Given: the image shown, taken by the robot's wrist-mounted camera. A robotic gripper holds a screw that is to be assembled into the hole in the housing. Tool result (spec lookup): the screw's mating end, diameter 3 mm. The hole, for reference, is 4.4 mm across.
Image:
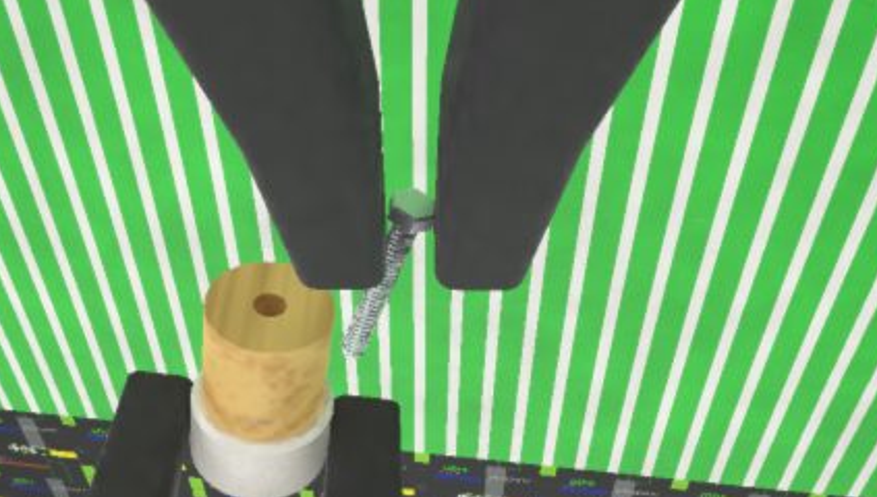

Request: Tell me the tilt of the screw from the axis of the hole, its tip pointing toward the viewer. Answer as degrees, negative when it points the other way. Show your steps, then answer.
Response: Tip at (352, 348)
20 mm back along its center line: (401, 235)
If it were straight, that would be at (371, 219)
The difference has a component of 10.5 px toward the viewer
At about 5.82 px/mm, that's 10.5 / 5.82 = 1.8 mm
Its rear end leans asin(1.8 / 20) = 5° that way, so its tip points away from the viewer
=> -5

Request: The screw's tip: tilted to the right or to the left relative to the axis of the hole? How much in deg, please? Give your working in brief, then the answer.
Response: Tip at (352, 348)
20 mm back along its center line: (401, 235)
If it were straight, that would be at (371, 219)
The difference has a component of 30.5 px to the right
At about 9.28 px/mm, that's 30.5 / 9.28 = 3.3 mm
Its rear end leans asin(3.3 / 20) = 9° that way, so its tip points to the left
=> 9° left

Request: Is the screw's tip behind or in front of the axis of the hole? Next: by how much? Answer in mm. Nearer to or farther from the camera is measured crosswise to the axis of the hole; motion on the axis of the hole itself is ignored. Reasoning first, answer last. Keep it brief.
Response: Tip at (352, 348), hole at (269, 304)
Gap along the axis ≈ 4.2 mm
Pushed straight in, it lands at (348, 372)
Its miss has a component of 58.8 px toward the viewer
Scale that way ≈ 5.68 px/mm
Offset = 58.8 / 5.68 = 10.4 mm
=> 10.4 mm in front

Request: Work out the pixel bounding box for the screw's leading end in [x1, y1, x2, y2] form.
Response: [340, 339, 363, 358]

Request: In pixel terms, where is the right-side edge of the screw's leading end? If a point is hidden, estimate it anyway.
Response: (363, 351)

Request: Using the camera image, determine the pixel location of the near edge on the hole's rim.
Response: (268, 316)

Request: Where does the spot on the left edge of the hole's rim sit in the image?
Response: (253, 303)

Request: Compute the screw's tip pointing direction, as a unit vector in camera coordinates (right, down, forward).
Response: [-0.25, 0.72, 0.65]
